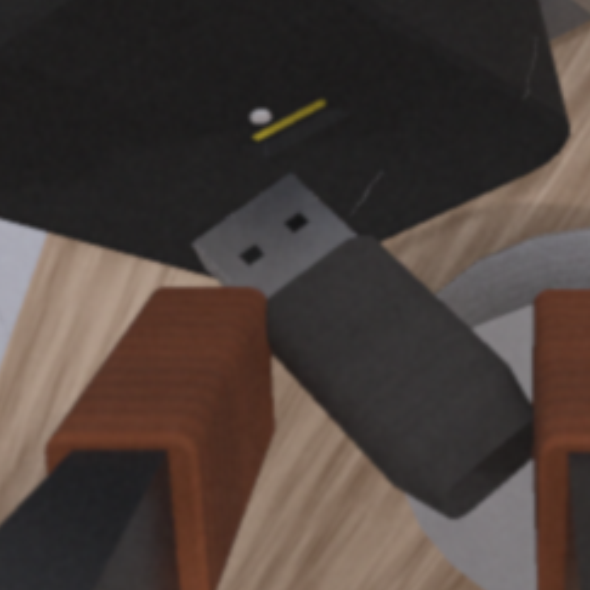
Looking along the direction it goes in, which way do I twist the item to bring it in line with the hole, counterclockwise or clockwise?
Twist it 32° counterclockwise.
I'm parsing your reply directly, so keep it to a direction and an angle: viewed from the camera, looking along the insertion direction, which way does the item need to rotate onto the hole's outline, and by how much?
counterclockwise 32°
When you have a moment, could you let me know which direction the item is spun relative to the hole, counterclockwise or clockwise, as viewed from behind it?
Clockwise
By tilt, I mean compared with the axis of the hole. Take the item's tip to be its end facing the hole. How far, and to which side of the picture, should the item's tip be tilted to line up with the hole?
28° to the right
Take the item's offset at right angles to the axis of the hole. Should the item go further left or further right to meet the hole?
right
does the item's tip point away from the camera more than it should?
yes
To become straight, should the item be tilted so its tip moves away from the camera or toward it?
It should be tilted so its tip moves toward the camera.
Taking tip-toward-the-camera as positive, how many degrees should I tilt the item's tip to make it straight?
20 degrees
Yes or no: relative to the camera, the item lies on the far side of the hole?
No
